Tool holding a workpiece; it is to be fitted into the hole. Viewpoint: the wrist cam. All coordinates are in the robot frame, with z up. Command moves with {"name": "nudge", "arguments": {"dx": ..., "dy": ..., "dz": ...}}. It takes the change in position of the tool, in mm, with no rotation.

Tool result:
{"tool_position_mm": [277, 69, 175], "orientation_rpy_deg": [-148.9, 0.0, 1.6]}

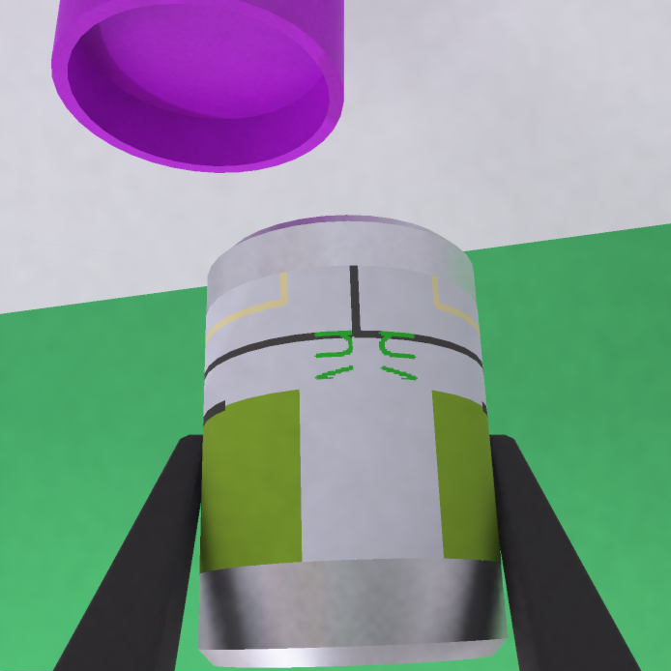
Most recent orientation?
[-148.9, 0.0, 1.6]
